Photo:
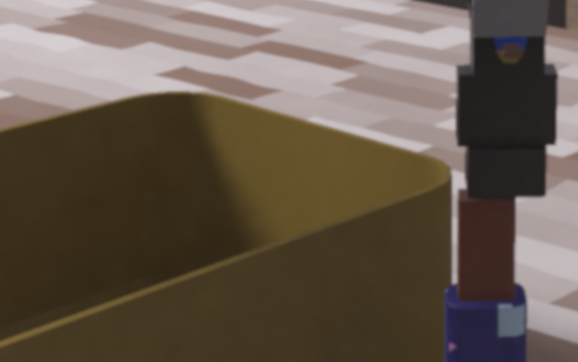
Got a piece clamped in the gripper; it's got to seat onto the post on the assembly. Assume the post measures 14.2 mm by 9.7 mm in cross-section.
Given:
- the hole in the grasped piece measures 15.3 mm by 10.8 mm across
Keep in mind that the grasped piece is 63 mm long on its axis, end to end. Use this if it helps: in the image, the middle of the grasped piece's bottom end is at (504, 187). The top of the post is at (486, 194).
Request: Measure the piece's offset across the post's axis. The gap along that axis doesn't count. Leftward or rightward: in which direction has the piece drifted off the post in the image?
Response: Rightward
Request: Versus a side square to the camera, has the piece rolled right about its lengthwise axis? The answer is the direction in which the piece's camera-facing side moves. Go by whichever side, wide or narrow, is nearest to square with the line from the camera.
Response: yes
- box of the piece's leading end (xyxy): [464, 177, 546, 199]
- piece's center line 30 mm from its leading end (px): (506, 71)
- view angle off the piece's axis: 70 deg
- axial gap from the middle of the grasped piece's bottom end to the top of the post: 2 mm
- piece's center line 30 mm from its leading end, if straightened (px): (505, 71)
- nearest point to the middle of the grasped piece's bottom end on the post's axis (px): (486, 187)
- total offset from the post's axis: 5 mm
